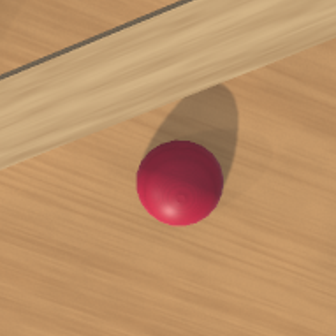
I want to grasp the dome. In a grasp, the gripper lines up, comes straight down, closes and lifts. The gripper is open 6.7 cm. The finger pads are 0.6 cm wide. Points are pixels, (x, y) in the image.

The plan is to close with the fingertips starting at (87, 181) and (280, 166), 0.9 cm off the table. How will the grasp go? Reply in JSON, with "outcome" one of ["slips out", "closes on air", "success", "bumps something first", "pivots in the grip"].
{"outcome": "slips out"}
